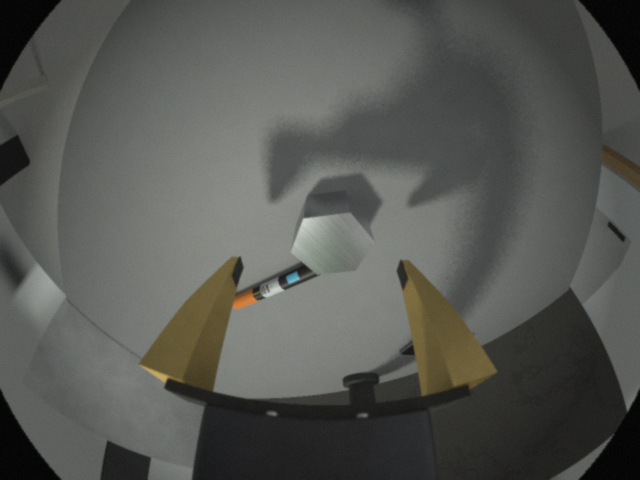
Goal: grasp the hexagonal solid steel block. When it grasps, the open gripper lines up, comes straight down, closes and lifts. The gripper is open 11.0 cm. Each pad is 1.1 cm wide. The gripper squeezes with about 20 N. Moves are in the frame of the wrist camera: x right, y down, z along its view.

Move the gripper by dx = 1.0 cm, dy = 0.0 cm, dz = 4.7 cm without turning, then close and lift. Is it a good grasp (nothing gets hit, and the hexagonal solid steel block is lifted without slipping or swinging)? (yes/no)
no

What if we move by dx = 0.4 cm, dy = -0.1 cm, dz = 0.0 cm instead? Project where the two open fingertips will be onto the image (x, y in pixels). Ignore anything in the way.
(247, 261) and (402, 264)

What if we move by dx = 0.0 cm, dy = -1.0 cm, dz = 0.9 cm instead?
(246, 247) and (394, 250)

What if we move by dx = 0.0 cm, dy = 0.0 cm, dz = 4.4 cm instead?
(259, 257) and (381, 259)

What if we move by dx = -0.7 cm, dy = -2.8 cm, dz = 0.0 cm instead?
(233, 222) and (389, 225)

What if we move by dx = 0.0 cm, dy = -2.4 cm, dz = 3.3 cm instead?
(255, 230) and (385, 232)

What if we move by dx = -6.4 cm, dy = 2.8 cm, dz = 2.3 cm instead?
(188, 288) and (309, 297)

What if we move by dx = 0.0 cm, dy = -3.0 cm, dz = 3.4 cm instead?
(256, 223) and (384, 226)
